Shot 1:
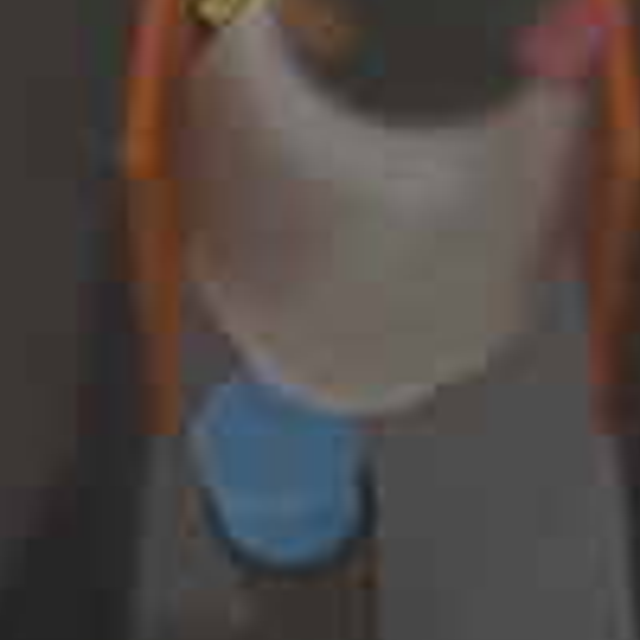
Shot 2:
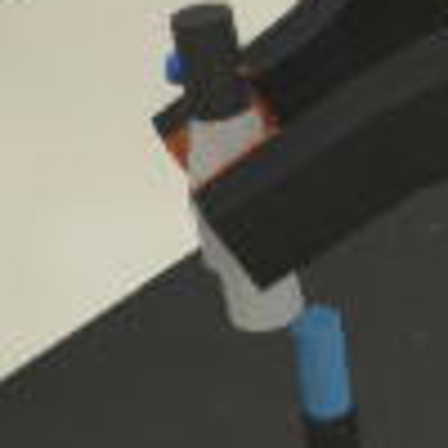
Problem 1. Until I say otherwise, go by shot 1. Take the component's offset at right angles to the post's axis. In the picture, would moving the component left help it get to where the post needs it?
Yes
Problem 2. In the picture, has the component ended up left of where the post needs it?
No
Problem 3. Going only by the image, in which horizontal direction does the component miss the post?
Rightward
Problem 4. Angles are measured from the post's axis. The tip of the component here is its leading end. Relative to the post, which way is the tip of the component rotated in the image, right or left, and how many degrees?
Left, 4.1 degrees
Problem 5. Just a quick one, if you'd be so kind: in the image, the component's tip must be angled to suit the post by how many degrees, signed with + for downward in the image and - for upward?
-2.1°
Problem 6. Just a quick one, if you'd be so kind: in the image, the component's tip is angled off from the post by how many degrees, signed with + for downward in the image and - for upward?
+2.1°
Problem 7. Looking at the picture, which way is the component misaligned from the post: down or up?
Up
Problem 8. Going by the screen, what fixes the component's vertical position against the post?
Bring it lower
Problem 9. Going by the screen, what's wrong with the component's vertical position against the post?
It's high
